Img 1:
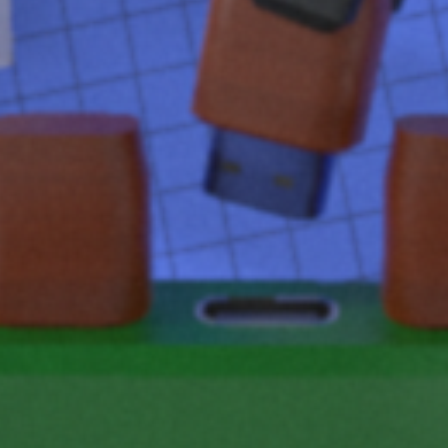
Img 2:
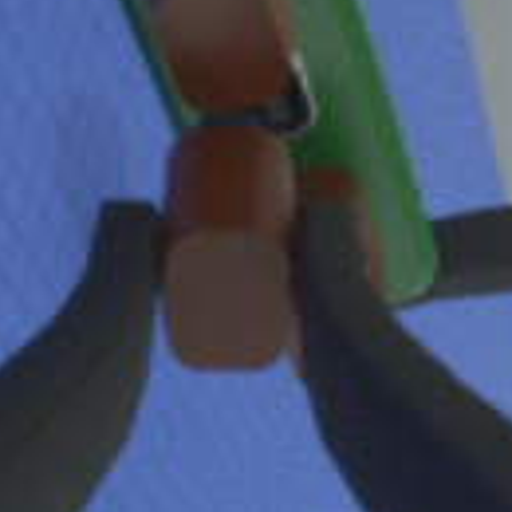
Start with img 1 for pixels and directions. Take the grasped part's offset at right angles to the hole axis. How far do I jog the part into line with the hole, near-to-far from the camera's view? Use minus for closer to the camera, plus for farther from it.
-6 mm
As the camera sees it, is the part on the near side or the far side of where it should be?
the far side
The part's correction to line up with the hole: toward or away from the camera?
Toward
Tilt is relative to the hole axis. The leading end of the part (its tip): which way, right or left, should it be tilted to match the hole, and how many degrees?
Right, 11°
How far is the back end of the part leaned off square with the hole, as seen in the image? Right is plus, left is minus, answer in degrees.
11°
